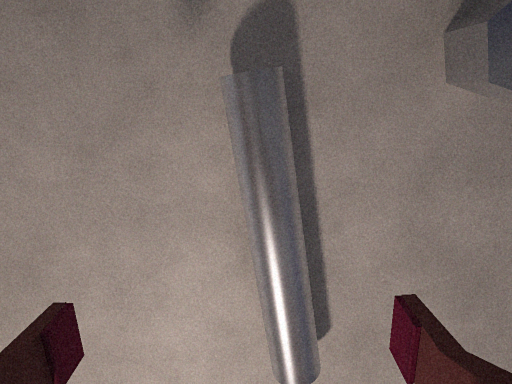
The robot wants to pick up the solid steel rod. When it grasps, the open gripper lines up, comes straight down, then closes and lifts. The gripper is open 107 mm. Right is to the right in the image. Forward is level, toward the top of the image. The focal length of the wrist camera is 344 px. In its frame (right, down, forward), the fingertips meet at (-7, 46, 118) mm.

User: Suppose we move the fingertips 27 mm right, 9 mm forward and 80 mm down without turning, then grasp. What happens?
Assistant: It slips out of the fingers as they lift.

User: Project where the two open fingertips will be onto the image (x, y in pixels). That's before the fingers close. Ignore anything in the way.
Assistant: (196, 219) and (388, 214)
